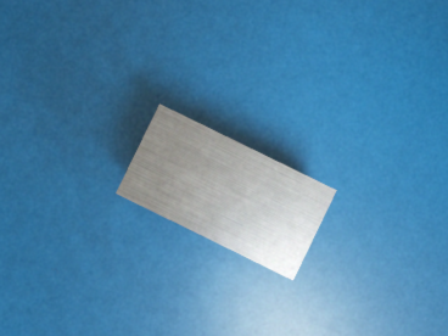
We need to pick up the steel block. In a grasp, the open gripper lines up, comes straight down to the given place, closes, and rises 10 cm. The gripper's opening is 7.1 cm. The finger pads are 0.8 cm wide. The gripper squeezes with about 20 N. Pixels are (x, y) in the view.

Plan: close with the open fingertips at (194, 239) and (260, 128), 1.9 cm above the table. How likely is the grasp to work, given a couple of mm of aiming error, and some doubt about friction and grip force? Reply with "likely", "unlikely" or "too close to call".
likely
